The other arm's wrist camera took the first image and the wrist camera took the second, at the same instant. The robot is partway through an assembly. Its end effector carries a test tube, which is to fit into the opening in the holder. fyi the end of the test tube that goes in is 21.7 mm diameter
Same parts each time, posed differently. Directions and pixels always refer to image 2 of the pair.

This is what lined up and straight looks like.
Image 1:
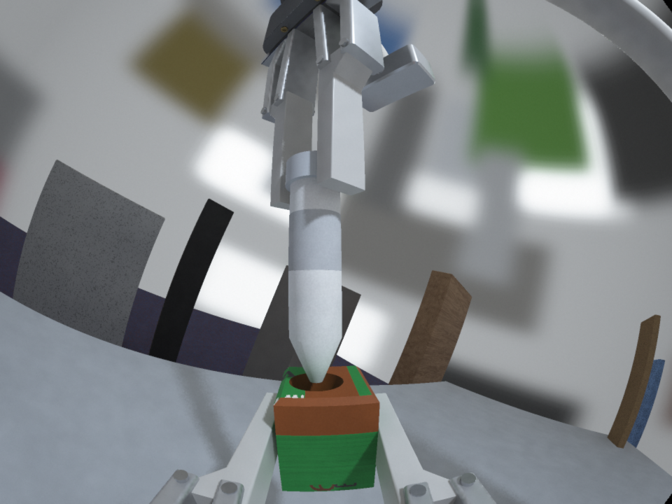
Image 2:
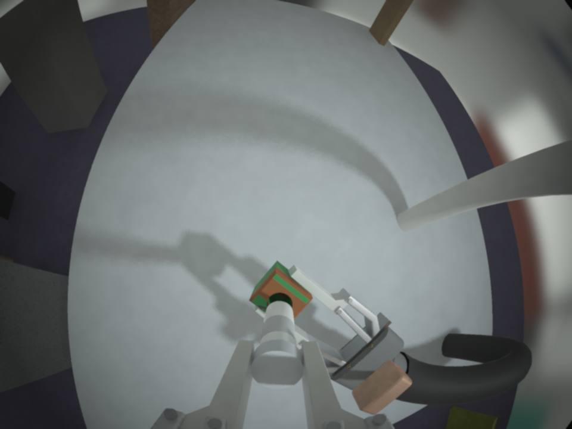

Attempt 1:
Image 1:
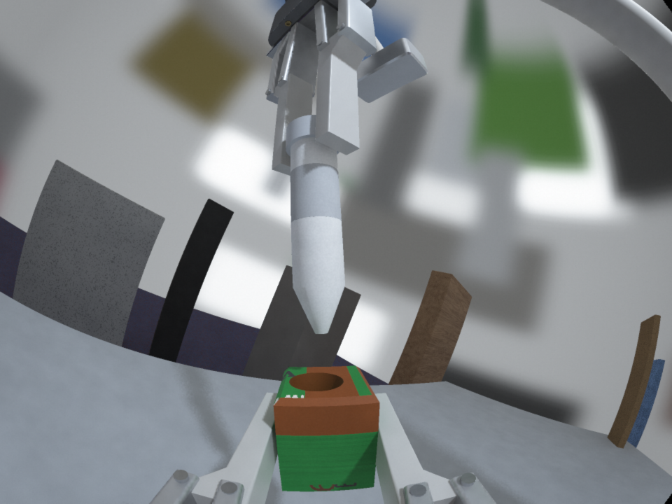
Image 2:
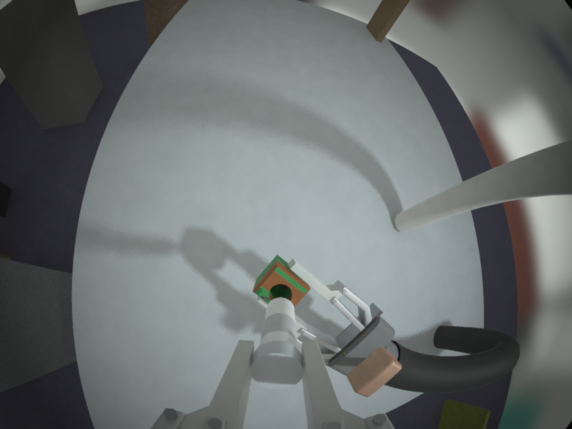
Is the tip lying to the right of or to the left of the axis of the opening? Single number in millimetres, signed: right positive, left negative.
0

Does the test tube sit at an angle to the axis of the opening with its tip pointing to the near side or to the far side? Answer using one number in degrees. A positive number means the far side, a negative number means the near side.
-1.3

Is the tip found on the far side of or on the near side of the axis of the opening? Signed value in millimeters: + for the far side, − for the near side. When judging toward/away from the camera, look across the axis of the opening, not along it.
-3
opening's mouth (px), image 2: (280, 294)
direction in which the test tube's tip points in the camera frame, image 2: [0.02, -0.03, 1.00]
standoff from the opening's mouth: 21 mm

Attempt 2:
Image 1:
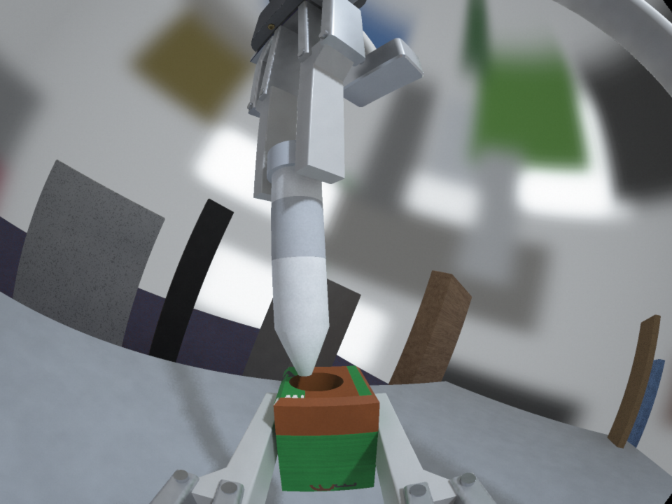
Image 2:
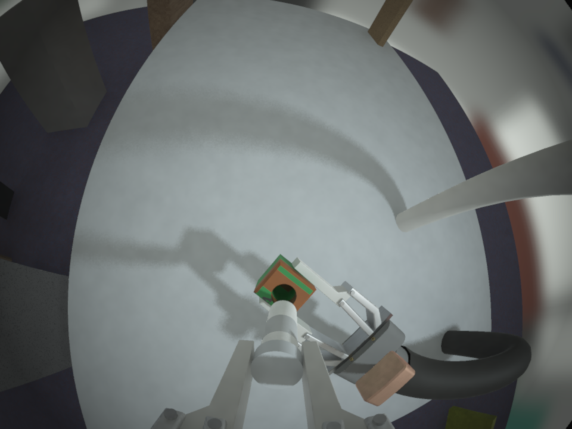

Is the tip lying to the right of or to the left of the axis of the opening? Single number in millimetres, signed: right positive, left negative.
0

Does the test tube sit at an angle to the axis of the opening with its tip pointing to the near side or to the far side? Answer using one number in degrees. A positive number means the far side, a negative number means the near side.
-0.8

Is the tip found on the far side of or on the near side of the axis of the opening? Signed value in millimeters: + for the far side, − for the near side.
6
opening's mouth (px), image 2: (283, 296)
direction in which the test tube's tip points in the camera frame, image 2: [0.05, 0.01, 1.00]
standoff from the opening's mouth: 5 mm
